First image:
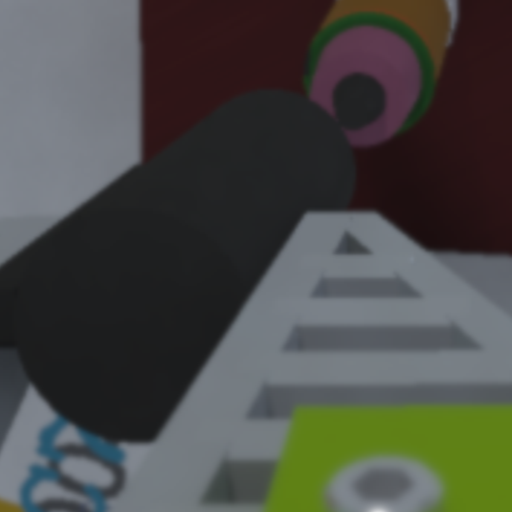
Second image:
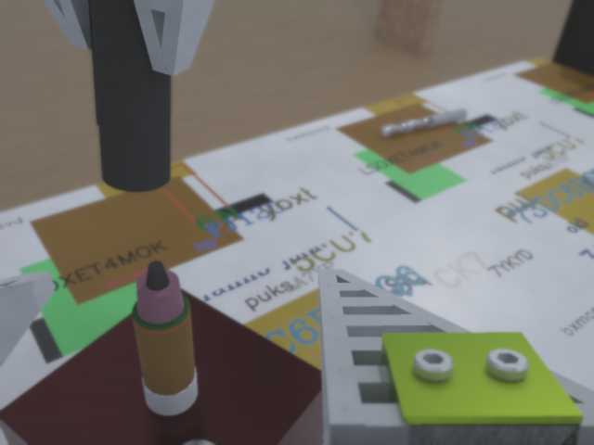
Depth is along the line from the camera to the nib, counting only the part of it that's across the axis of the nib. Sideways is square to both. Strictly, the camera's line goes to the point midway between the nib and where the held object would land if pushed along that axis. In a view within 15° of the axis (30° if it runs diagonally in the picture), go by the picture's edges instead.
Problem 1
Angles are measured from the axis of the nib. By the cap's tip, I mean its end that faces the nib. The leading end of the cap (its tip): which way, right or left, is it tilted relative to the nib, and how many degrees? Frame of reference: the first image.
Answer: Right, 3°
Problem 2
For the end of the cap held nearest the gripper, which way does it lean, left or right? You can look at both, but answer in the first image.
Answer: left
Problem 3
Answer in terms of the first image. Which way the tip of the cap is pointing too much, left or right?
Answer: It points too much to the right.
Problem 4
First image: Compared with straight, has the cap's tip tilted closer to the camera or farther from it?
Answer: Farther from the camera.
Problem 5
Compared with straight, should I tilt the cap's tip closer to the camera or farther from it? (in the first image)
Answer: Closer to the camera.
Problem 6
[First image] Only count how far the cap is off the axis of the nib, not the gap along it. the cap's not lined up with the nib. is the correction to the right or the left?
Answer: to the right
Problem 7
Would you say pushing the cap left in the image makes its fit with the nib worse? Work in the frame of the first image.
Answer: Yes
